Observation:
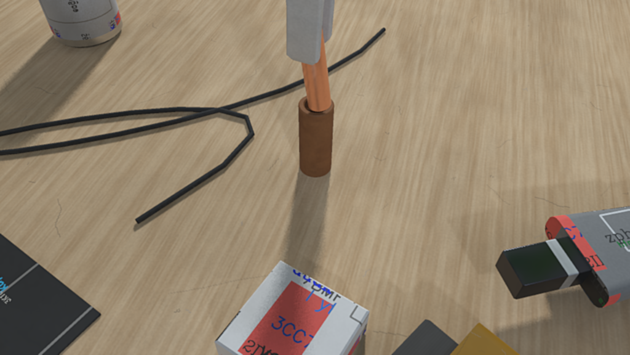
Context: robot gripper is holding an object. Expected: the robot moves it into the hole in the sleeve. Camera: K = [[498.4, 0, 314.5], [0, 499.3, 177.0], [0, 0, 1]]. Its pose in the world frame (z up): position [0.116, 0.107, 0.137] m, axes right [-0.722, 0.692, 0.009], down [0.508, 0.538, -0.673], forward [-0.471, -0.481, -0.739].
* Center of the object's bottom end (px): (319, 103)
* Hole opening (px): (316, 104)
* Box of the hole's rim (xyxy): [304, 96, 328, 112]
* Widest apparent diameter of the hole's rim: 24 px
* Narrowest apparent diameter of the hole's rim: 15 px
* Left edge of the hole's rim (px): (304, 104)
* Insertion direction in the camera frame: [-0.01, 0.67, 0.74]
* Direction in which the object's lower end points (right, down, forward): [0.11, 0.63, 0.77]
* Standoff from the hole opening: 2.7 mm
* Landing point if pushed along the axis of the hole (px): (319, 109)

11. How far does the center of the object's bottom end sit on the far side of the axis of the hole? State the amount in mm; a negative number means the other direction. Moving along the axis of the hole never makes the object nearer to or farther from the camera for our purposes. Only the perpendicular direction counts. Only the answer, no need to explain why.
-2.8

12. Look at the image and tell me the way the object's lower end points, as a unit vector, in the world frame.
[-0.12, 0.05, -0.99]

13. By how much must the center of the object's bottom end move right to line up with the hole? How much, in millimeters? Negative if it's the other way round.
-1.1

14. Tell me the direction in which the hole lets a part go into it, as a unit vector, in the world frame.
[0.00, 0.00, -1.00]

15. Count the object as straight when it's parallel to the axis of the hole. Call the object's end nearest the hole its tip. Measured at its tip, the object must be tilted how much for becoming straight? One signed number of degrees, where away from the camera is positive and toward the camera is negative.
-2.9°

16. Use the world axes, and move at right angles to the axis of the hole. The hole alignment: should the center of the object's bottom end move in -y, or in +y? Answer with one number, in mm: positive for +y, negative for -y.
-2.8

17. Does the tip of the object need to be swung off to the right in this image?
No.

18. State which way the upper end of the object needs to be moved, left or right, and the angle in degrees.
Right, 7.0 degrees
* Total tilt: 7.5°
